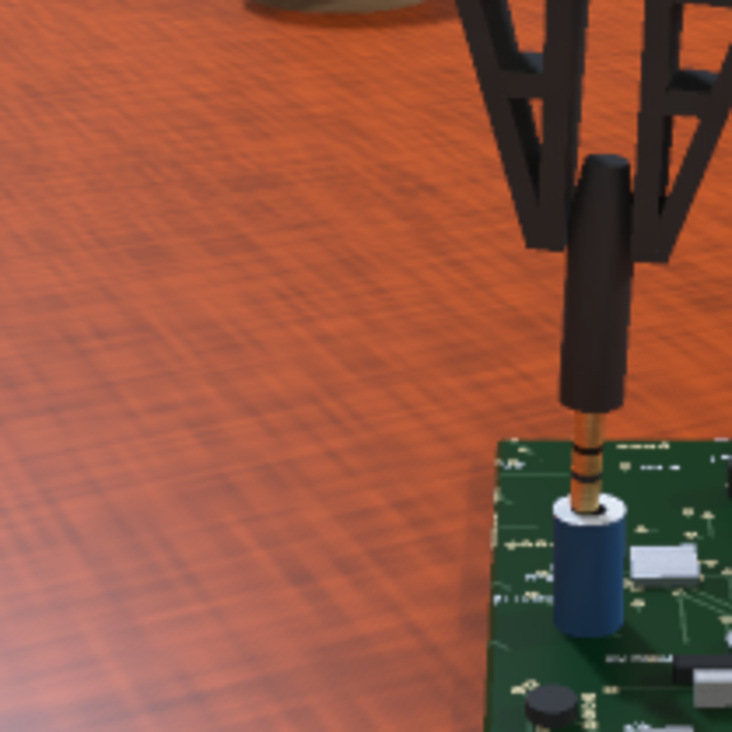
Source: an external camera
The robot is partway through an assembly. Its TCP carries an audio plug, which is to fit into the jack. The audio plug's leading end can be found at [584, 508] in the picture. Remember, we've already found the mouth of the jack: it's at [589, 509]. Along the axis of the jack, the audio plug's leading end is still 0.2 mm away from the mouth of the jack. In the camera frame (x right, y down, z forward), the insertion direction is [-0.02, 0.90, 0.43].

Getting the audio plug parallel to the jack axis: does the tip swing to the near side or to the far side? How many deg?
1 degree to the near side
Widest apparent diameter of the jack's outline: 35 px
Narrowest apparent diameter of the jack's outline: 16 px
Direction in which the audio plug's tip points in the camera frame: [-0.07, 0.90, 0.44]
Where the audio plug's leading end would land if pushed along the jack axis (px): [584, 510]
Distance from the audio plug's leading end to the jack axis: 0.6 mm
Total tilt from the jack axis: 3 degrees
